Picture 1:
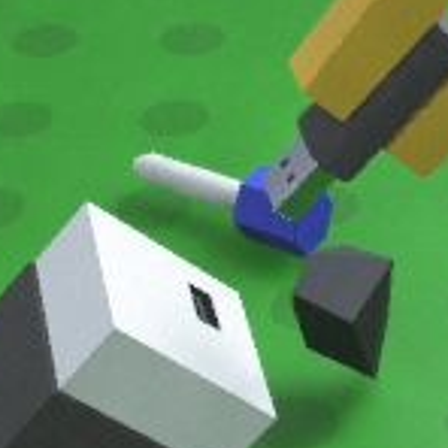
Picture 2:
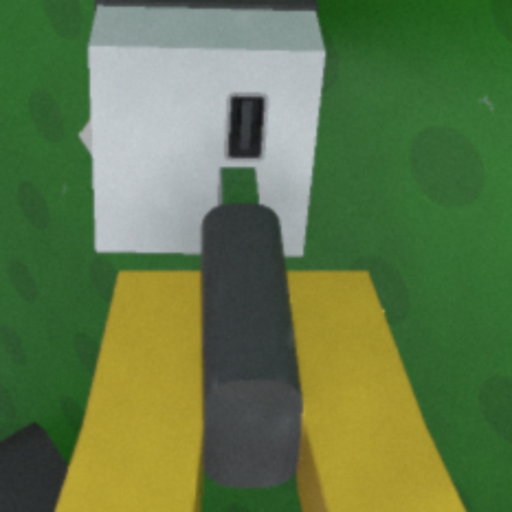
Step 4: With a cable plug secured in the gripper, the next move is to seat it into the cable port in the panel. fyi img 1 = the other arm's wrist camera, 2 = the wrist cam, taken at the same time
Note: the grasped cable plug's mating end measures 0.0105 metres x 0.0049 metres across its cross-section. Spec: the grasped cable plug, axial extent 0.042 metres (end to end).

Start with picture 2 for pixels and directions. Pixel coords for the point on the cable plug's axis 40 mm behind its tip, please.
(251, 423)
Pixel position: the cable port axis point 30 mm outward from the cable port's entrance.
(255, 243)
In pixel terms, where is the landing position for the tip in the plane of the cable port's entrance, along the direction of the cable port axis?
(231, 115)
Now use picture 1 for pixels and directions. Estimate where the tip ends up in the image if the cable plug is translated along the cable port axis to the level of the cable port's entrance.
(192, 293)
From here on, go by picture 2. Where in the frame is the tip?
(236, 199)
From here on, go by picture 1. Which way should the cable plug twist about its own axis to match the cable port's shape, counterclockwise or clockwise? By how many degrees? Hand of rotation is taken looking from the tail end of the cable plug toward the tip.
clockwise, 1 degree
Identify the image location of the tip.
(277, 200)
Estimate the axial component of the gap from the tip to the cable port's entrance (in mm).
23 mm
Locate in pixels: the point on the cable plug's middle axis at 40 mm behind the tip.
(438, 26)
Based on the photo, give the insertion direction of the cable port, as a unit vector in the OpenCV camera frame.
[-0.68, 0.64, 0.37]
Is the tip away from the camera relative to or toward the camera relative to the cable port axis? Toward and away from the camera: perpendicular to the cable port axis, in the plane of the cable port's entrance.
away
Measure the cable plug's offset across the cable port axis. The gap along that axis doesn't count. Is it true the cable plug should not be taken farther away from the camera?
Yes
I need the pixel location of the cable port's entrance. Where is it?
(204, 307)
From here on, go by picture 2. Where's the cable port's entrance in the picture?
(246, 127)
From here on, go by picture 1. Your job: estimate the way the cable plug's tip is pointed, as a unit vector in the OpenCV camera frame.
[-0.68, 0.64, 0.36]
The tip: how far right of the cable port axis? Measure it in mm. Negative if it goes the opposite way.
-3
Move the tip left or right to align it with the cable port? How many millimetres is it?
right, 3 mm
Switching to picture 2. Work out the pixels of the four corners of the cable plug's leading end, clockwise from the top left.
(218, 165), (256, 165), (253, 232), (217, 232)
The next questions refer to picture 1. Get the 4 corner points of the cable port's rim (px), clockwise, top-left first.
(188, 282), (210, 296), (220, 331), (198, 318)
